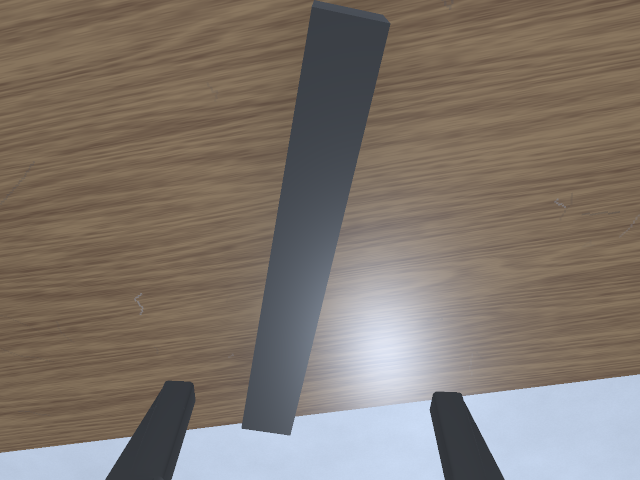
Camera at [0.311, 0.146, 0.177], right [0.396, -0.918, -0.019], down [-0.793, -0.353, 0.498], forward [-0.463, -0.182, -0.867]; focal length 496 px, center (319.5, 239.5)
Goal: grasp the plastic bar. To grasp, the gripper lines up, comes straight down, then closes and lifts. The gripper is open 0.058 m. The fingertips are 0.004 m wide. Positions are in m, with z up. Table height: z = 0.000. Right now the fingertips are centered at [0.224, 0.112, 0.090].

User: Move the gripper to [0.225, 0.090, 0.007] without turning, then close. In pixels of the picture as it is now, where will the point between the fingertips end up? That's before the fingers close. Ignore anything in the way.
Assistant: [371, 250]

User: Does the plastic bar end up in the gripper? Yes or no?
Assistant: No
